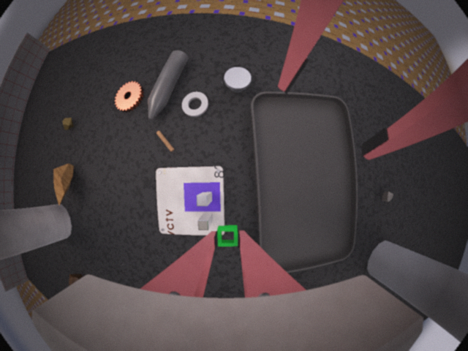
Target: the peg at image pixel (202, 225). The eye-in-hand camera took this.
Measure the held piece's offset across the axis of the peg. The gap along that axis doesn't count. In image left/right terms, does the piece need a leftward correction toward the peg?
Yes
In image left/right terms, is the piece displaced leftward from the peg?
No
